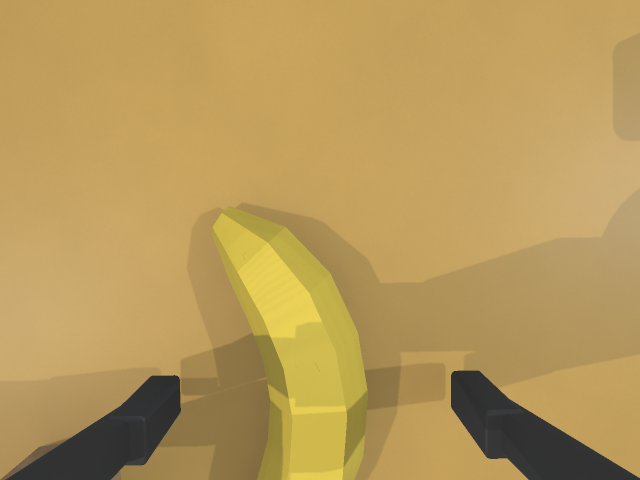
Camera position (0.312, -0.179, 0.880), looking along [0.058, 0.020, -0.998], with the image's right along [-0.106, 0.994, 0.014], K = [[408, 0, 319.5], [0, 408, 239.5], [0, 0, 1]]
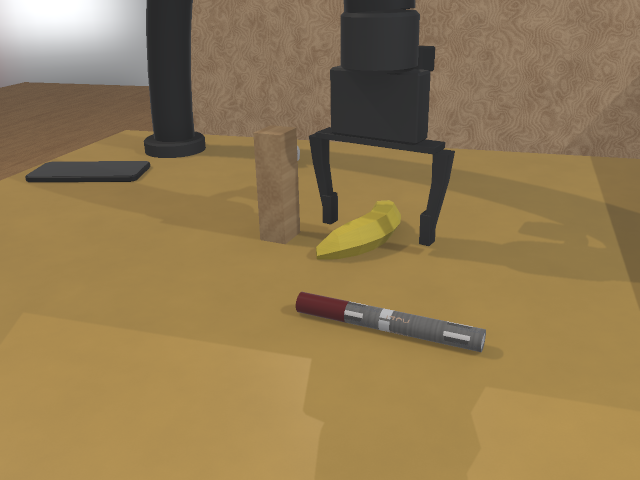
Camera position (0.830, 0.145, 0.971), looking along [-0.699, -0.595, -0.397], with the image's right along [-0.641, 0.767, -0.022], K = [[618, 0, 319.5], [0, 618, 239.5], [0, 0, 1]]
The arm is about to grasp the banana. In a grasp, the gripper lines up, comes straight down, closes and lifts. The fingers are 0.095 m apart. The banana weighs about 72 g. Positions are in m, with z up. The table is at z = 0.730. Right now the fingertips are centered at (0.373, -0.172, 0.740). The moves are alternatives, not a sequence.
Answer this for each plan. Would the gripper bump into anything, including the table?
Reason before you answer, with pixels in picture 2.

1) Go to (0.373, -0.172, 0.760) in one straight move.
Path of the gripper's tip: (376, 231) to (376, 211)
Height above the table: 0.010 m to 0.030 m
Nothing is in the way.
Answer: No.

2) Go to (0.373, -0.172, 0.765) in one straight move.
Path of the gripper's tip: (376, 231) to (376, 207)
Height above the table: 0.010 m to 0.035 m
Nothing is in the way.
Answer: No.

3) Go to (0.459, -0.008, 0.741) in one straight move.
Path of the gripper's tip: (376, 231) to (495, 320)
Height above the table: 0.010 m to 0.011 m
After 0.034 m, a finger hits the banana at (345, 232).
Answer: Yes.

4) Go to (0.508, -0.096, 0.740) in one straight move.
Path of the gripper's tip: (376, 231) to (355, 310)
Height above the table: 0.010 m to 0.010 m
After 0.051 m, a finger hits the banana at (322, 244).
Answer: Yes.

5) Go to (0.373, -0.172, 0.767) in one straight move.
Path of the gripper's tip: (376, 231) to (376, 205)
Height above the table: 0.010 m to 0.037 m
Nothing is in the way.
Answer: No.
